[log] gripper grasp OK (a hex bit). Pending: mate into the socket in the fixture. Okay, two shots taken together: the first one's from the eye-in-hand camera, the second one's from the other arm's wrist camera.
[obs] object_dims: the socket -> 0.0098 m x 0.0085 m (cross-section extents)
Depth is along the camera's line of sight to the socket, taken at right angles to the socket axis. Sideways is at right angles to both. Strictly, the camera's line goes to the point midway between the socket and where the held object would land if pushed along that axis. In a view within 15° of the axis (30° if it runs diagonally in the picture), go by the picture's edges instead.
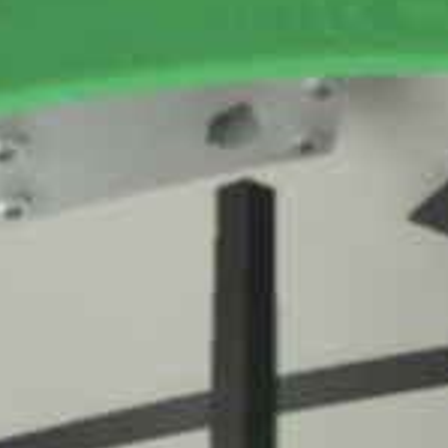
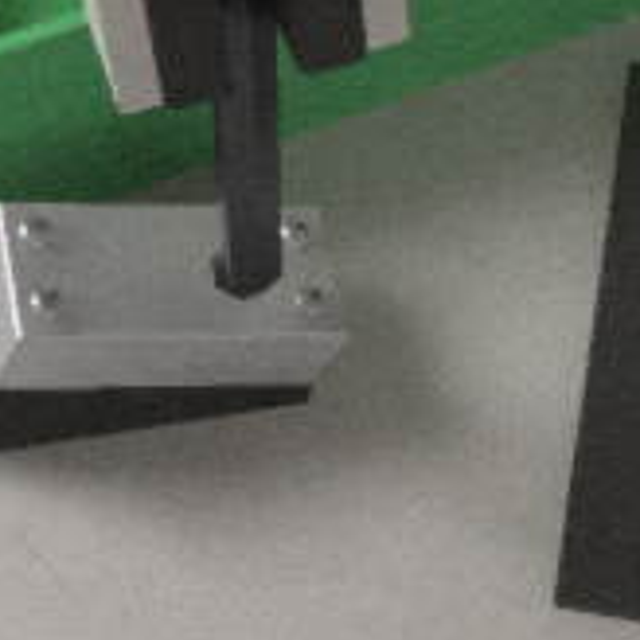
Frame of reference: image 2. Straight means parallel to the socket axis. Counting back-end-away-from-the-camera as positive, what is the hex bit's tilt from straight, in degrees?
-14 degrees
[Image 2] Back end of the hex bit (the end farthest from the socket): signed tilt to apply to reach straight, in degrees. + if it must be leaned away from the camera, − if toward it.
14°
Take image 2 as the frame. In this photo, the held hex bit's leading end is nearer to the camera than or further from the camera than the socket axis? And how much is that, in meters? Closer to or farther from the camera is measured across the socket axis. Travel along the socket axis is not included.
0.004 m nearer
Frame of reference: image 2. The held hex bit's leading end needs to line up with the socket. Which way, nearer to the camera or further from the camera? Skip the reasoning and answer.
further
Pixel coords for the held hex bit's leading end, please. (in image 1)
(245, 195)
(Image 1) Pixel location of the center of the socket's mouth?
(237, 125)
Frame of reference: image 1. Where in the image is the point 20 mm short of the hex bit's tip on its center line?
(244, 319)
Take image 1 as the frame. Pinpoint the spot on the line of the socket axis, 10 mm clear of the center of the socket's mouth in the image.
(266, 179)
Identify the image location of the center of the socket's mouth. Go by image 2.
(239, 272)
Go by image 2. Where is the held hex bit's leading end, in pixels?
(253, 270)
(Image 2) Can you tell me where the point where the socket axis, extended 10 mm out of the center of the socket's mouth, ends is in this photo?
(262, 239)
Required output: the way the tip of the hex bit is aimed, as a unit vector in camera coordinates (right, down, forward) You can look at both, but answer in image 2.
[0.08, 0.34, 0.94]
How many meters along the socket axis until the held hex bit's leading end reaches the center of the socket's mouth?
0.009 m
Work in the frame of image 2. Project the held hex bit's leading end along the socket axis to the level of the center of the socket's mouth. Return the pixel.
(233, 298)
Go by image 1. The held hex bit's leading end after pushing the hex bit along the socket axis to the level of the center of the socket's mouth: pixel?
(222, 149)
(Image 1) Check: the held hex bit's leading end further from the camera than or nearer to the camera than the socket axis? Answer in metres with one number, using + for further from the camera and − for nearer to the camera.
0.003
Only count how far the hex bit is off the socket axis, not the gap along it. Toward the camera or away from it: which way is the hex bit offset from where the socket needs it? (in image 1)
Away
